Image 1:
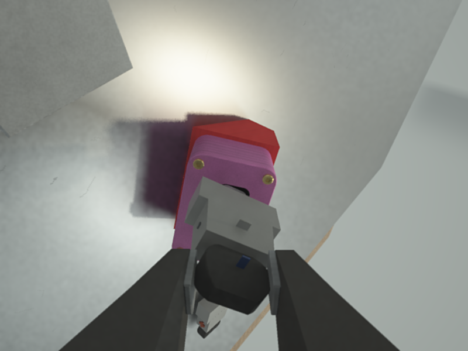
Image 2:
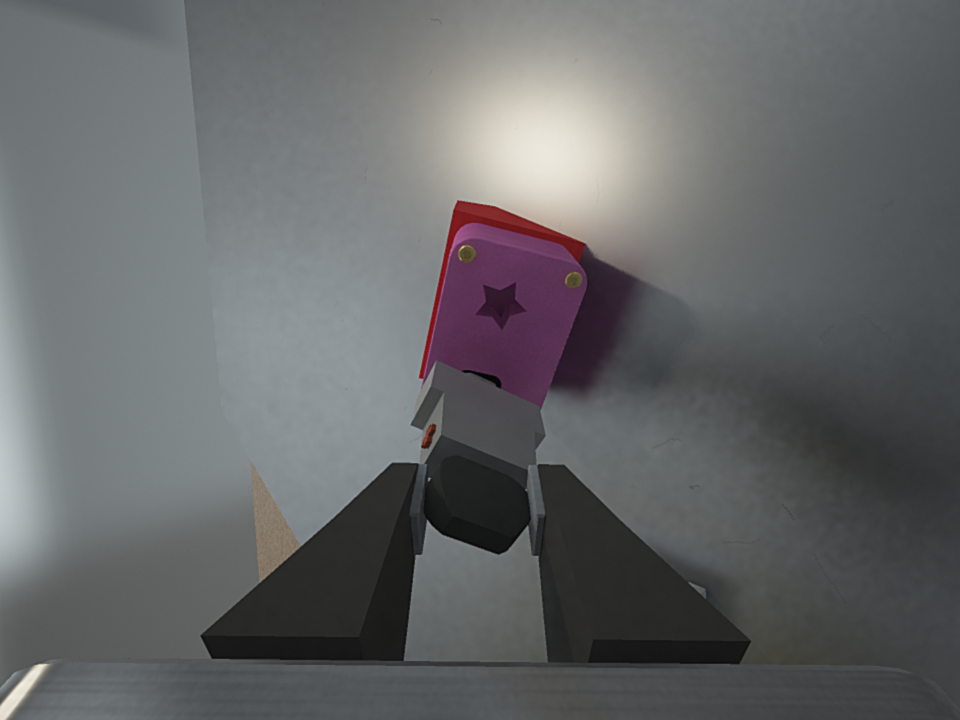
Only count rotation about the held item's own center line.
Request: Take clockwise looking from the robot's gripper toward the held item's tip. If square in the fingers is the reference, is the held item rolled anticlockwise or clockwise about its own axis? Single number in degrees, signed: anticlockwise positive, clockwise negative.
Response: -26
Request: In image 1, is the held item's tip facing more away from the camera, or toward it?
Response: Away
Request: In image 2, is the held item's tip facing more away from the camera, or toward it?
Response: Away
